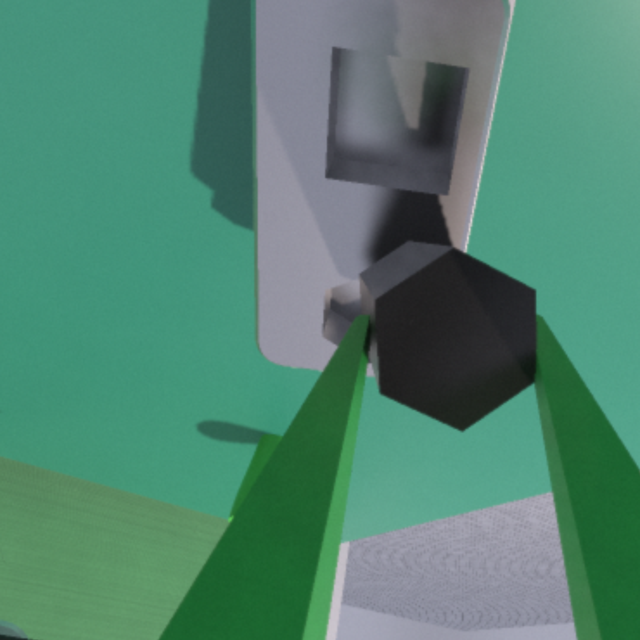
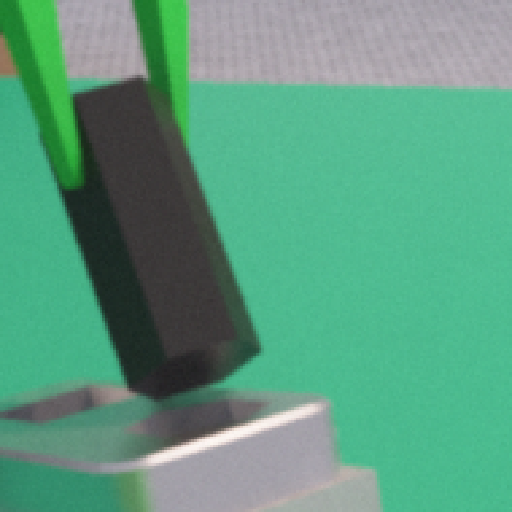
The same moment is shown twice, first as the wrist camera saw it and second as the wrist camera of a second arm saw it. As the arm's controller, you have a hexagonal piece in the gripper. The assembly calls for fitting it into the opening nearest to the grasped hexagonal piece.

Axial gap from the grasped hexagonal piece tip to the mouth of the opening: 7.8 mm
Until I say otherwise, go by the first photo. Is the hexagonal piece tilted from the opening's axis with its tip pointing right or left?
Left
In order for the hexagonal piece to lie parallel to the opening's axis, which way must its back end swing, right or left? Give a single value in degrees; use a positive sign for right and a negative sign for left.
-6.0
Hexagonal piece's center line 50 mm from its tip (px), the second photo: [131, 193]
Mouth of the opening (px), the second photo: [197, 416]
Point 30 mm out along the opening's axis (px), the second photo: [173, 290]
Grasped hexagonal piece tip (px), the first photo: [411, 300]
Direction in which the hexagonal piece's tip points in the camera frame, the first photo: [-0.15, -0.12, 0.98]
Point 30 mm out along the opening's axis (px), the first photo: [361, 379]
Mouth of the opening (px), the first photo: [372, 320]
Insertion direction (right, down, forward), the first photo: [0.02, -0.55, 0.84]
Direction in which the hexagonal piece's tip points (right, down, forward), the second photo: [0.31, 0.92, -0.23]
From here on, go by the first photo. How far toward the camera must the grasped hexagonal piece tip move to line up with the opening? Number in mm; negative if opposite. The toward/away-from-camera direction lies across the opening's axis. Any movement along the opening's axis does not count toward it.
-14.7
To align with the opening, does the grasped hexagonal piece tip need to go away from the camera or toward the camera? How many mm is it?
Away, 14.7 mm
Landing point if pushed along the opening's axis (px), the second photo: [201, 401]
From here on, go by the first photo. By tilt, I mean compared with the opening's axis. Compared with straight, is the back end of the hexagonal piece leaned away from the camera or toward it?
Toward the camera
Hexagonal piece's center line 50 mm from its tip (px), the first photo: [438, 323]
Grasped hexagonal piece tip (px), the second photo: [195, 370]
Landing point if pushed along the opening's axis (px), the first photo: [412, 286]
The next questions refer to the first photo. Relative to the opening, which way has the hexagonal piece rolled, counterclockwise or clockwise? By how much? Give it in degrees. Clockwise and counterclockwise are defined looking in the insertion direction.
Counterclockwise, 9.2 degrees
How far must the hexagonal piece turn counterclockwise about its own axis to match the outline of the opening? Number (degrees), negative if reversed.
-9.2
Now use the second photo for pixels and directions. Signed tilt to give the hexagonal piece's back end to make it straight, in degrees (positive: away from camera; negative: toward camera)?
-26.4°
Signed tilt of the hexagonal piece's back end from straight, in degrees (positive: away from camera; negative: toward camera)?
+26.4°
